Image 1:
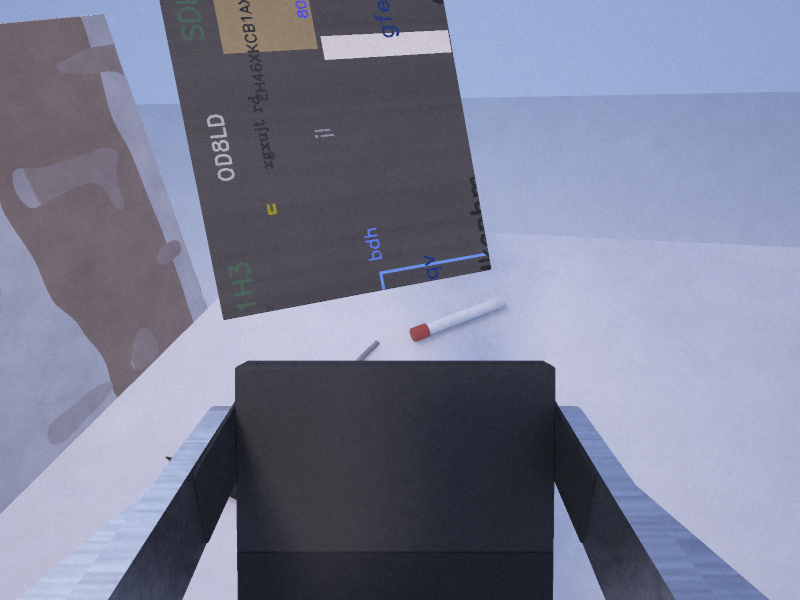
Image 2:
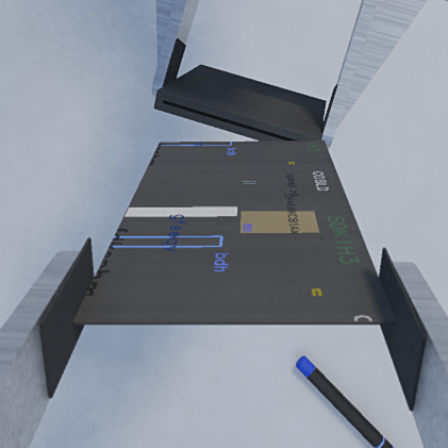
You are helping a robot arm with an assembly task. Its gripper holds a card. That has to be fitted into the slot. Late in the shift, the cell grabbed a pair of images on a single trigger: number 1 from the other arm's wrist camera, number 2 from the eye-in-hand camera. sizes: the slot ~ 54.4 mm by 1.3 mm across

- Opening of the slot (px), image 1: (395, 363)
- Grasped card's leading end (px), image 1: (366, 293)
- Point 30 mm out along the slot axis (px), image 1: (395, 209)
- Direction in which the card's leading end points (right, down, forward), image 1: [0.18, 0.98, 0.04]
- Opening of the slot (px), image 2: (234, 123)
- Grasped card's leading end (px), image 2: (241, 142)
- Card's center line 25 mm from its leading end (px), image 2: (240, 173)
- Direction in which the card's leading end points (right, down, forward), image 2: [0.02, -0.33, 0.94]
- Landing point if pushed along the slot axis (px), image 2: (249, 130)
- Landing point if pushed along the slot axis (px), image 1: (366, 362)
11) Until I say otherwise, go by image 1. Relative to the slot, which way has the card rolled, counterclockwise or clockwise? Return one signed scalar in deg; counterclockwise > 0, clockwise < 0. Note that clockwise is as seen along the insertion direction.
15
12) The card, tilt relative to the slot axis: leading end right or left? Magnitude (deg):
11° right
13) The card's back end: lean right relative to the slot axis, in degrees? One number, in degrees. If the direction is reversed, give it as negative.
-11
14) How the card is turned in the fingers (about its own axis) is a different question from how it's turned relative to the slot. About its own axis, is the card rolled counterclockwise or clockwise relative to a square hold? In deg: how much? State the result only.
2° counterclockwise
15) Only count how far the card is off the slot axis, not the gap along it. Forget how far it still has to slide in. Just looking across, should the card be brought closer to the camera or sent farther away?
closer
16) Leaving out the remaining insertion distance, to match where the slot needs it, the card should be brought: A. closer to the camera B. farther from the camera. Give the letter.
A
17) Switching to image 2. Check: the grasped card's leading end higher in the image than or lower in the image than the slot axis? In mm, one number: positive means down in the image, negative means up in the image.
2.3
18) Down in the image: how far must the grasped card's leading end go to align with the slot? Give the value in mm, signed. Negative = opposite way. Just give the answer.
-2.3
